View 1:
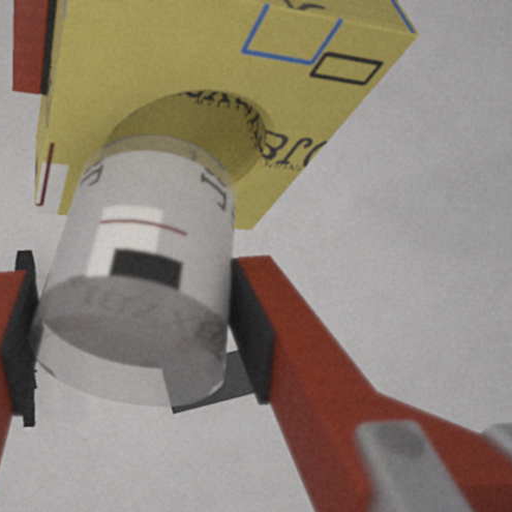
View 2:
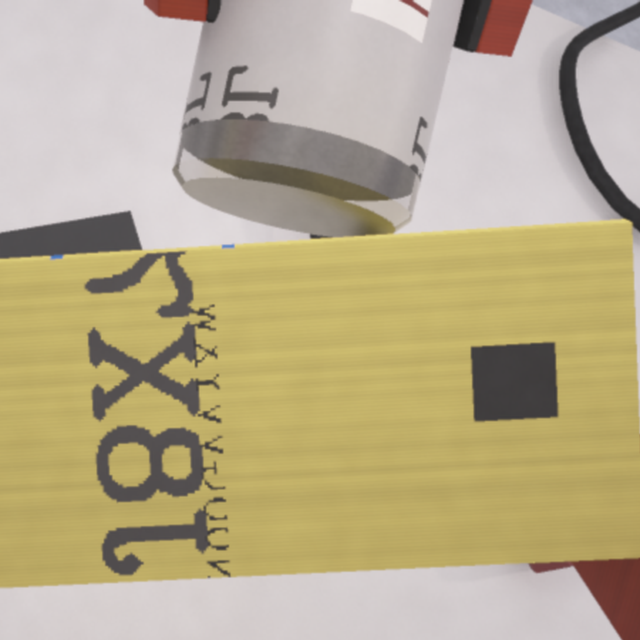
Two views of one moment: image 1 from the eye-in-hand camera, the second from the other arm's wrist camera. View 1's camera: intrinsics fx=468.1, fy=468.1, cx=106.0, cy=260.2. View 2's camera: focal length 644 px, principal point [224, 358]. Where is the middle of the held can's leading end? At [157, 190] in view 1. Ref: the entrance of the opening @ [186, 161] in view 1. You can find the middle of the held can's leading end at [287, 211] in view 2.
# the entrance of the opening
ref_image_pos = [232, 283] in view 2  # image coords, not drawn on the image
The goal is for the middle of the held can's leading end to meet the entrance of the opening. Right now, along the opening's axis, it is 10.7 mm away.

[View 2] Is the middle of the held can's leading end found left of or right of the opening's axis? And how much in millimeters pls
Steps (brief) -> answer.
Leading end at [287, 211], opening at [232, 283]
Gap along the axis ≈ 10.7 mm
Pushed straight in, it lands at [291, 279]
Its miss has a component of 59.0 px right
Scale that way ≈ 6.31 px/mm
Offset = 59.0 / 6.31 = 9.4 mm
=> Right, 9.4 mm
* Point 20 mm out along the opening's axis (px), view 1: [198, 223]
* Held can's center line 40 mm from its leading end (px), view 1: [129, 334]
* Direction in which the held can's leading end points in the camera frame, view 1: [0.20, -0.81, 0.56]
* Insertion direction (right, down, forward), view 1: [-0.06, -0.86, 0.50]
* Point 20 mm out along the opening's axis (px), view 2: [224, 156]
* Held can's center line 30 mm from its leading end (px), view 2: [329, 21]
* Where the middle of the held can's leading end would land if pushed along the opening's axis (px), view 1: [152, 157]
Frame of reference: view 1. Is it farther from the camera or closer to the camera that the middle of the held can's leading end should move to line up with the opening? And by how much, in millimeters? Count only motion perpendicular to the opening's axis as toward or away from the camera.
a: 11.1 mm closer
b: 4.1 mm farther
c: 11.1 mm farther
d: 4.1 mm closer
b
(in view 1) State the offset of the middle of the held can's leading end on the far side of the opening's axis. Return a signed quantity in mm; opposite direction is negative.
-4.1
